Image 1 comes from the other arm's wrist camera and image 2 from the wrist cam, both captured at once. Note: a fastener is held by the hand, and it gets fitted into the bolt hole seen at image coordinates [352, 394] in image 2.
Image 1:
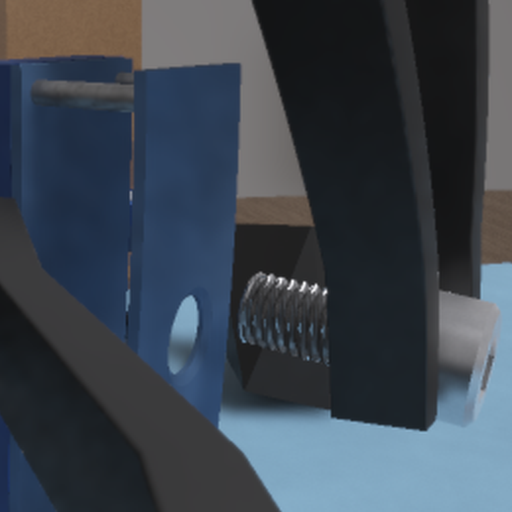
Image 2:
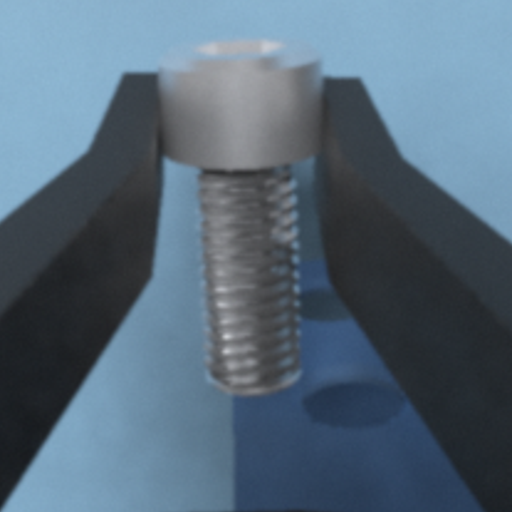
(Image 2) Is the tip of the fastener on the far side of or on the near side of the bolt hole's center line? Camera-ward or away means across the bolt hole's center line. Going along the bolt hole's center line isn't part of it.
near side
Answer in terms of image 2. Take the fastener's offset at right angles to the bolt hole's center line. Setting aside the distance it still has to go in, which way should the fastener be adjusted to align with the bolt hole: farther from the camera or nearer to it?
Farther
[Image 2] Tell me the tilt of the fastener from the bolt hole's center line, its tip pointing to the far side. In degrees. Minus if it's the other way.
-2
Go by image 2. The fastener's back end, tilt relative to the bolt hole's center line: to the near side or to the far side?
far side
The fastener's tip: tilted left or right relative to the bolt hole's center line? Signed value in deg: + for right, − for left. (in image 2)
-2
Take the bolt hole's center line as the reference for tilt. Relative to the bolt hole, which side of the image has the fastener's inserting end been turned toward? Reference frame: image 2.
Left
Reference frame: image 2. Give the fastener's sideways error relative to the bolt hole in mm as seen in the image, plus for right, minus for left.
-15.9 mm
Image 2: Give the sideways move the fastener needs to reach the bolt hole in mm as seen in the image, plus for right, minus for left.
+15.9 mm
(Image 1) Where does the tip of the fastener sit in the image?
(251, 307)
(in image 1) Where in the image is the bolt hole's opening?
(191, 336)
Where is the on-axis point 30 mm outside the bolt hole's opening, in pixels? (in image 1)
(328, 367)
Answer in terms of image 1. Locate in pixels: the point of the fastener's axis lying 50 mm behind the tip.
(472, 363)
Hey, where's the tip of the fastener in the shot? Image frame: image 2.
(253, 374)
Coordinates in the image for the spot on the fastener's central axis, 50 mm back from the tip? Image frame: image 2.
(239, 69)
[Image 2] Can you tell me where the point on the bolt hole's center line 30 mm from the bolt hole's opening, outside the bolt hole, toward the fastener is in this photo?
(341, 224)
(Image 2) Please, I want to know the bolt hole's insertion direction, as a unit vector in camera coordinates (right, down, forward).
[0.10, 0.96, 0.27]
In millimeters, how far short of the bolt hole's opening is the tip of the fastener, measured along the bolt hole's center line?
6.7 mm
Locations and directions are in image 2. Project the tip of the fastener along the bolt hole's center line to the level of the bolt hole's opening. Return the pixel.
(256, 411)
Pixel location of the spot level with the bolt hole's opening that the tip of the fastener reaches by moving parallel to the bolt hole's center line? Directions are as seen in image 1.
(223, 301)
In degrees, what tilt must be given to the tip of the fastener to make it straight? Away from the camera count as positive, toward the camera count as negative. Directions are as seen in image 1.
-2°
